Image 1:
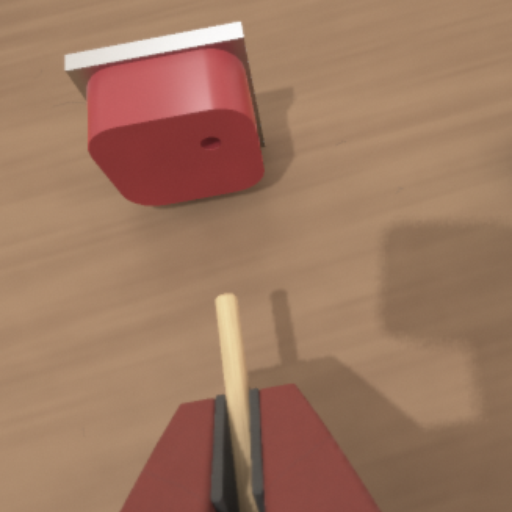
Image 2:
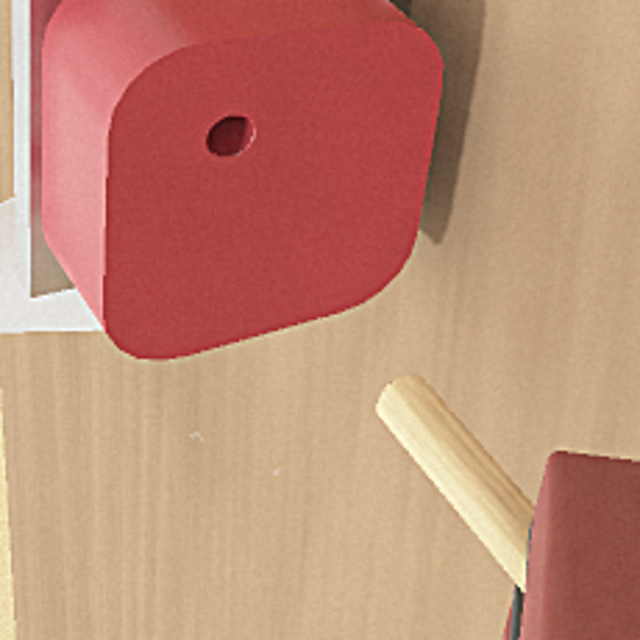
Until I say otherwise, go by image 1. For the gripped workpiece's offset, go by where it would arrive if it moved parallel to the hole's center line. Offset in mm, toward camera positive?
4.0 mm
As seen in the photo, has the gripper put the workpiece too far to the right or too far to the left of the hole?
It has put it too far to the left.
